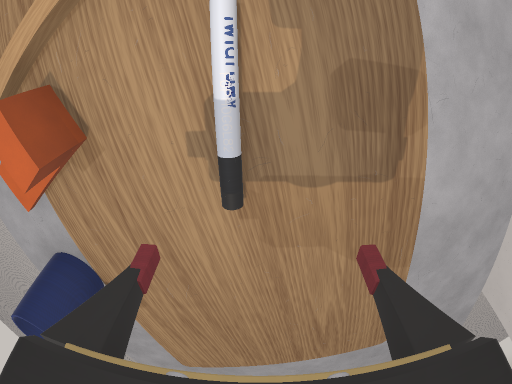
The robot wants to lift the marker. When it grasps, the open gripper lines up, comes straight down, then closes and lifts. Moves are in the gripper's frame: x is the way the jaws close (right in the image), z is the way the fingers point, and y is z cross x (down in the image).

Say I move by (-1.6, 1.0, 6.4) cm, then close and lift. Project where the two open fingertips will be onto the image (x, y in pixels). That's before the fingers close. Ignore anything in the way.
(170, 196) and (301, 197)

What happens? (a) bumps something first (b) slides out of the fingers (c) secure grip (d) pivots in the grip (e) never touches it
e
